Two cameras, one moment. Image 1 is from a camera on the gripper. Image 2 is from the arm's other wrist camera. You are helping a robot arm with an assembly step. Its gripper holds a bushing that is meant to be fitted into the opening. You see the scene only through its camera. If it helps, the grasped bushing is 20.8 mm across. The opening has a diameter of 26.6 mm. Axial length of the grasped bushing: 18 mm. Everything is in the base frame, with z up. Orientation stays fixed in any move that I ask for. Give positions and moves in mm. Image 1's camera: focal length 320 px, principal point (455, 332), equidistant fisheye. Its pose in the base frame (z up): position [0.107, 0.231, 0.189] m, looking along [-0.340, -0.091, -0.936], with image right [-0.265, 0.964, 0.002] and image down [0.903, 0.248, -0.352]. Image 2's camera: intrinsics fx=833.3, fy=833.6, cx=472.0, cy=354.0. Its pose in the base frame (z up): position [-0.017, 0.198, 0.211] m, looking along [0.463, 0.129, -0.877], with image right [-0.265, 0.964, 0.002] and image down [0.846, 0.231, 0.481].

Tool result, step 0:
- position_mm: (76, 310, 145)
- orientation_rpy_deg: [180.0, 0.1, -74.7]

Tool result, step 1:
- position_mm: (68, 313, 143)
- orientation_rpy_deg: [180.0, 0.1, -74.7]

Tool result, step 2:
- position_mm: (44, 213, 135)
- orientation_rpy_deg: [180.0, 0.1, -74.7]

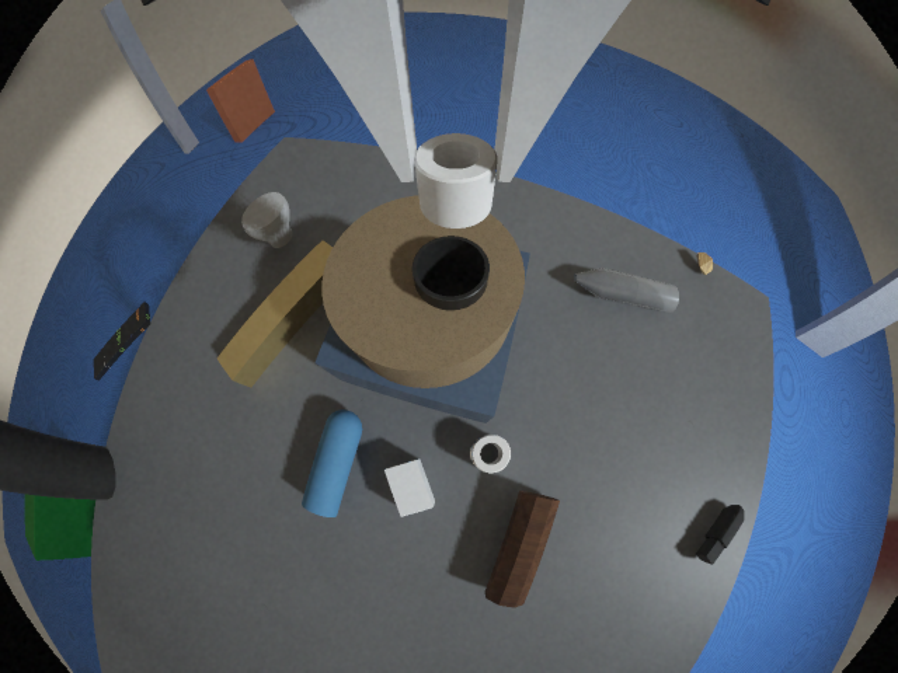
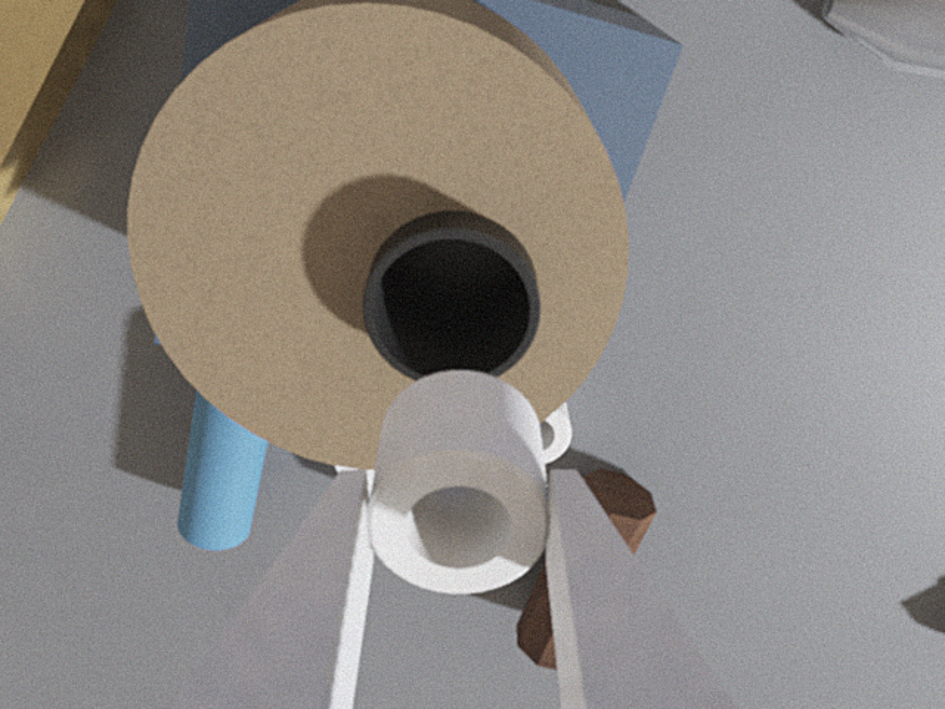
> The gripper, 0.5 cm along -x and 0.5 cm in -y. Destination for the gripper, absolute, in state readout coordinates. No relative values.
(39, 208, 135)
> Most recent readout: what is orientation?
[180.0, 0.1, -74.7]
